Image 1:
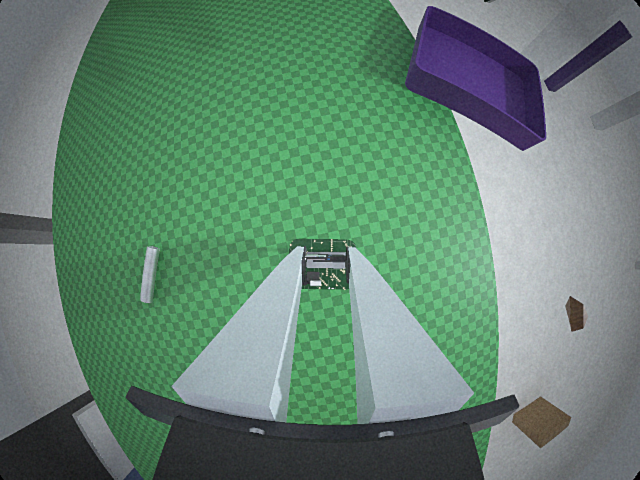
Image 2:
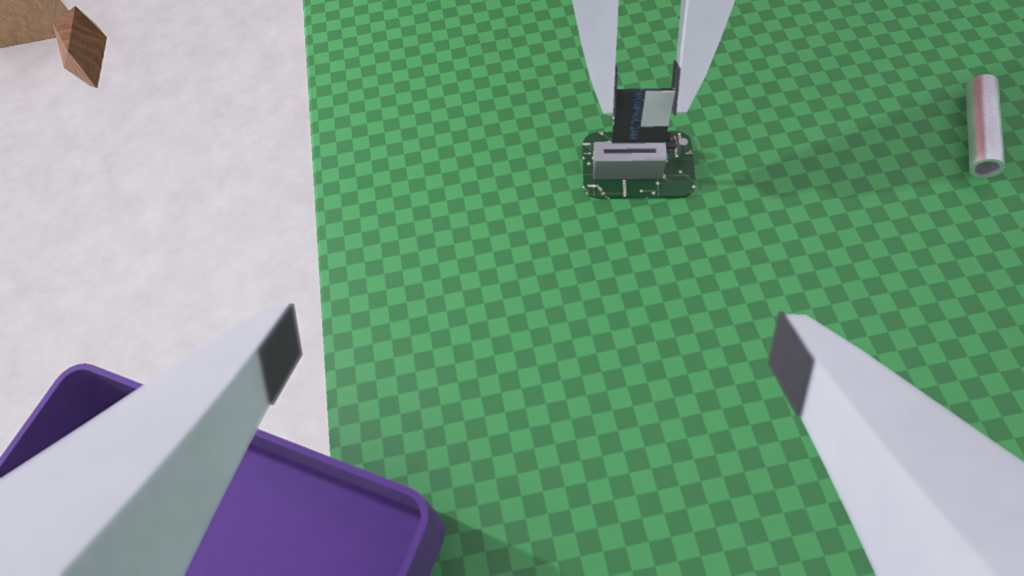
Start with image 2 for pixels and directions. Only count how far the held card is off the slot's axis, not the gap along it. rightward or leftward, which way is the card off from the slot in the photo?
rightward
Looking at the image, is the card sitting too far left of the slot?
No
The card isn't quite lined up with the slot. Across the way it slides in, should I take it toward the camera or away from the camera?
away
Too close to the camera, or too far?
Too close.
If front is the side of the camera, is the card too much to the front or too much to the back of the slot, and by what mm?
Too much to the front, 3 mm.
